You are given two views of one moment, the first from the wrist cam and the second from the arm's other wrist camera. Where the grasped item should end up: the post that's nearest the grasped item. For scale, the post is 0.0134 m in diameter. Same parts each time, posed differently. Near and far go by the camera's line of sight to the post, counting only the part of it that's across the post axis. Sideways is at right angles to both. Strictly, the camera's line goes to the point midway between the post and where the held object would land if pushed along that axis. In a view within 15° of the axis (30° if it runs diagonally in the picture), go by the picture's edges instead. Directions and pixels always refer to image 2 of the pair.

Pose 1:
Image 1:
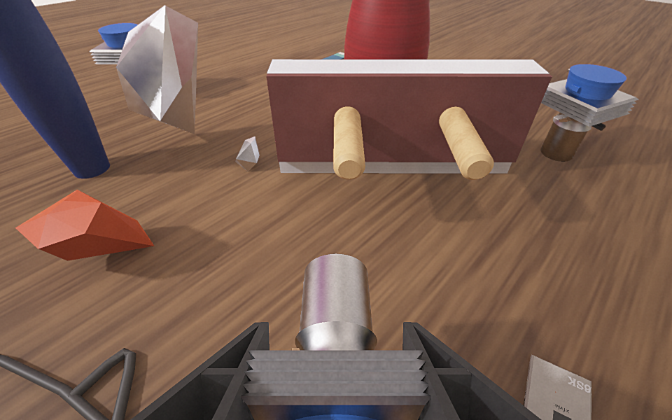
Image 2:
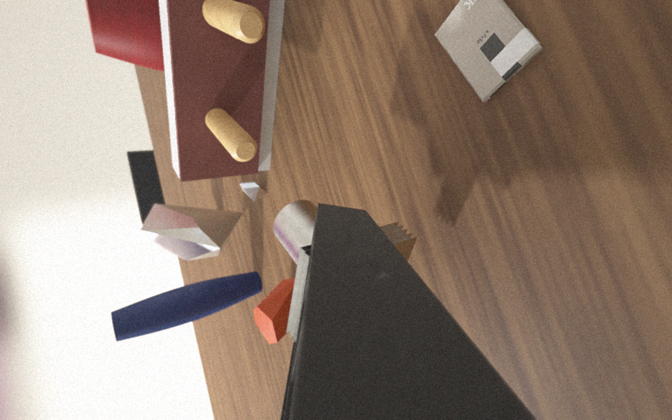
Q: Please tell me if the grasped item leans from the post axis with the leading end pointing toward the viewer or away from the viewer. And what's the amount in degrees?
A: 1° away
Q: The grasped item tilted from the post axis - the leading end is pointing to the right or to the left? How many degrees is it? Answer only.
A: 0°
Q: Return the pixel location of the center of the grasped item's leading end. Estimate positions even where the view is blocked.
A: (296, 220)
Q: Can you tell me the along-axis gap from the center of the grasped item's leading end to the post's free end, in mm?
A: 53.5

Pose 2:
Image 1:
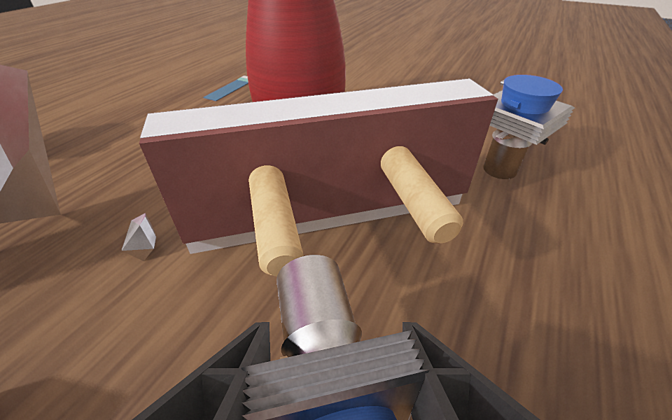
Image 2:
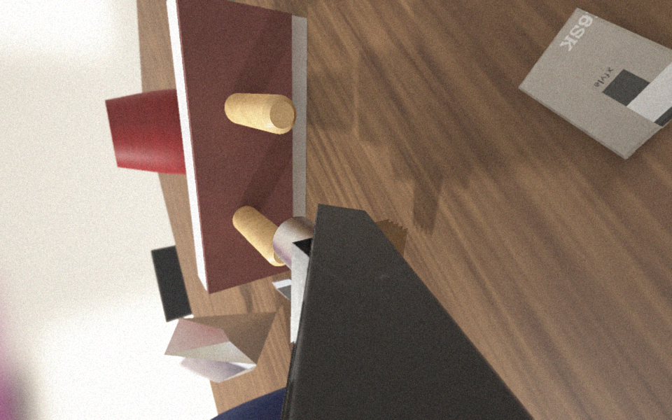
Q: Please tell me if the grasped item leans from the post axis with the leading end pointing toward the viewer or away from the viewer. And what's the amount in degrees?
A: 1° toward
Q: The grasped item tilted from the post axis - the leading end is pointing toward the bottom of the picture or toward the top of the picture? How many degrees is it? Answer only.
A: 1° up
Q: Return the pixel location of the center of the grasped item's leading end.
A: (294, 238)
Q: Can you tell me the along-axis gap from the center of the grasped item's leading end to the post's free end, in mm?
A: 3.0

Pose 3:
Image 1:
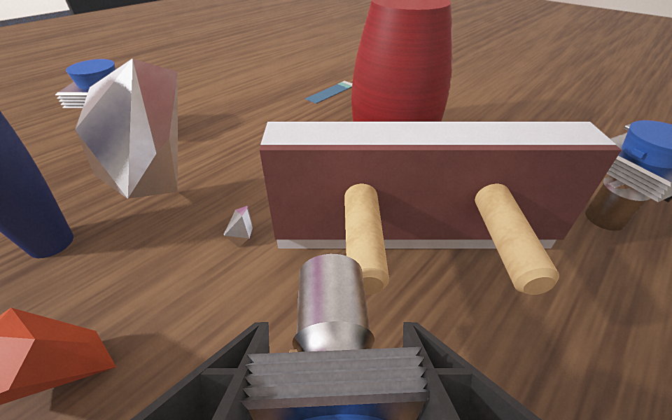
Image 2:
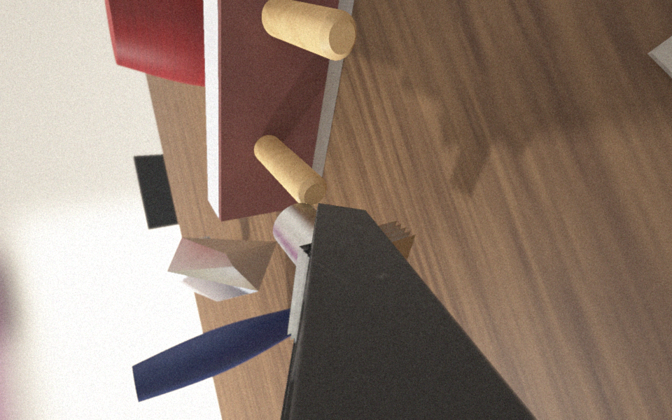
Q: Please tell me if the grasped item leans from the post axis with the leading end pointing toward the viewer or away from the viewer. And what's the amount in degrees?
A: 2° away
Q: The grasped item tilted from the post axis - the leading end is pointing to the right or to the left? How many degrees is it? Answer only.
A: 2° left
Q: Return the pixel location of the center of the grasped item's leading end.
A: (295, 224)
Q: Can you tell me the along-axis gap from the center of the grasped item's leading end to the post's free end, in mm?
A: 0.5

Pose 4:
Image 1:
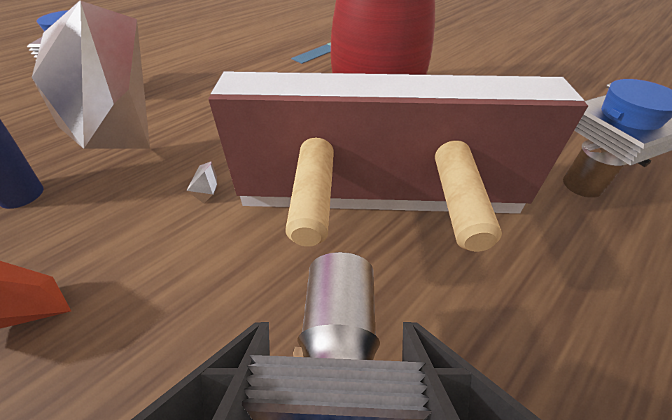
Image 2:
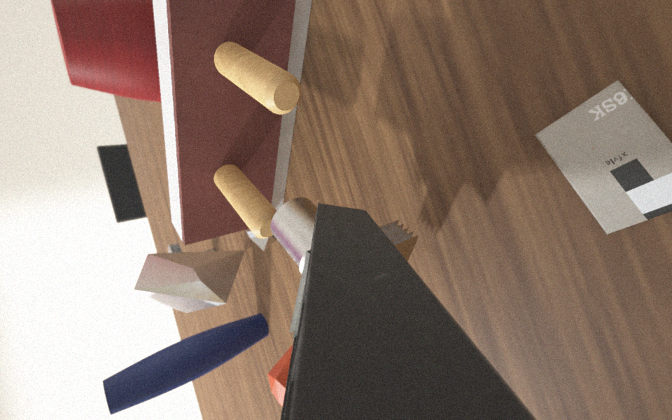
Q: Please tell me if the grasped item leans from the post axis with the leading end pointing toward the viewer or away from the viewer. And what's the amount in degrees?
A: 0°
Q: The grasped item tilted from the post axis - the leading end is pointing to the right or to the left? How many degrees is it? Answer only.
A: 0°
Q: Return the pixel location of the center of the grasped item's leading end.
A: (292, 218)
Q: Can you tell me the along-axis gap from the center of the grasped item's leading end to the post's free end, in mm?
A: 10.0
